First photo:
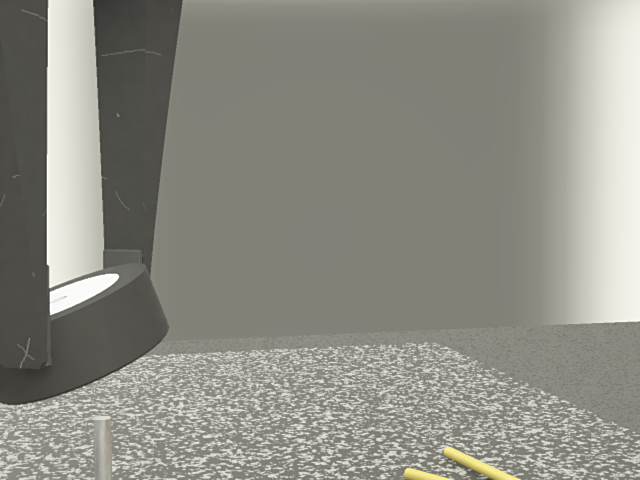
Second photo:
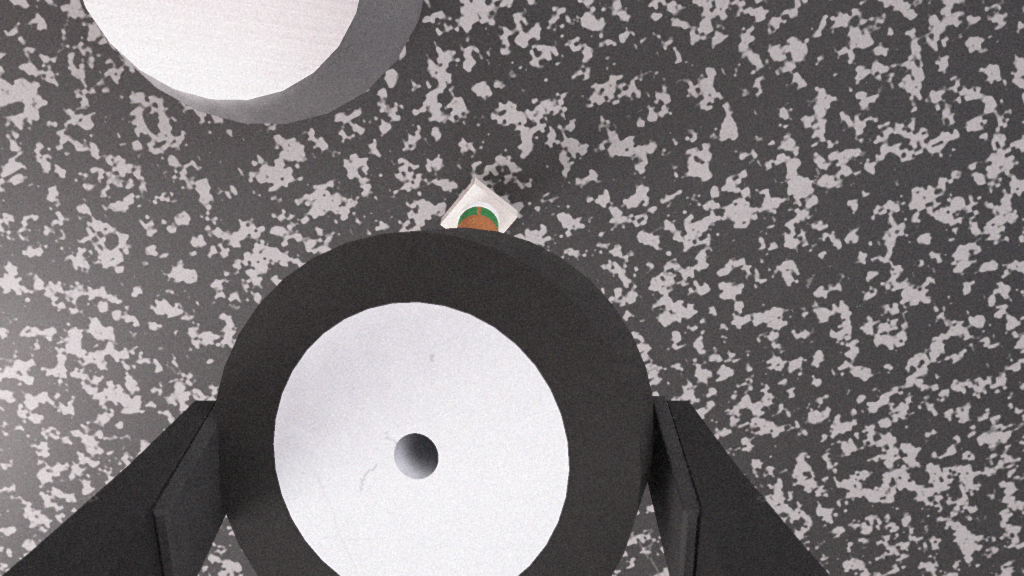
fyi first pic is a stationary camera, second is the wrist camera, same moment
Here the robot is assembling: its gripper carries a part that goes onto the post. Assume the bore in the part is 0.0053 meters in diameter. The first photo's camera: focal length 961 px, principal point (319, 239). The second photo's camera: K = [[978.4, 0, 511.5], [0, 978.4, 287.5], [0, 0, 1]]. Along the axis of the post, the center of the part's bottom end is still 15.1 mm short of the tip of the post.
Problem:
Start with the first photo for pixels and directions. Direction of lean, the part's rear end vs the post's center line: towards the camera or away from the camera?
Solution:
Towards

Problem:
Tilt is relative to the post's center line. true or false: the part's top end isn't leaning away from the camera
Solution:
true

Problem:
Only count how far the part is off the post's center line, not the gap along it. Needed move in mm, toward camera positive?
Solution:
3.7 mm
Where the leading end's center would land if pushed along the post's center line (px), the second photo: (467, 368)
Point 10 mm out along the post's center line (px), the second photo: (456, 437)
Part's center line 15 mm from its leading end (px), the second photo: (426, 447)
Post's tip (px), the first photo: (102, 417)

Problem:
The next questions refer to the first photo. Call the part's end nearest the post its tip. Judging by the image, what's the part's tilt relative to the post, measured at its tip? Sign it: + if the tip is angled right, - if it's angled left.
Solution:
20°

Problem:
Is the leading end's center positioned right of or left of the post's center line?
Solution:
Left

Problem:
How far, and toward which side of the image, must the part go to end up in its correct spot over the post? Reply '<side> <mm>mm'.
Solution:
right 4.5mm
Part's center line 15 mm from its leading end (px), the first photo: (63, 312)
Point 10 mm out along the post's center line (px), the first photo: (101, 381)
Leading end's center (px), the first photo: (84, 361)
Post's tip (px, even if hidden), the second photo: (459, 402)
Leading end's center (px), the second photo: (462, 419)
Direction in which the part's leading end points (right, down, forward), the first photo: [0.33, 0.92, 0.20]
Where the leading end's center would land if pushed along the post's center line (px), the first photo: (85, 415)
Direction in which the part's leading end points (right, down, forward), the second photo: [0.23, -0.09, 0.97]
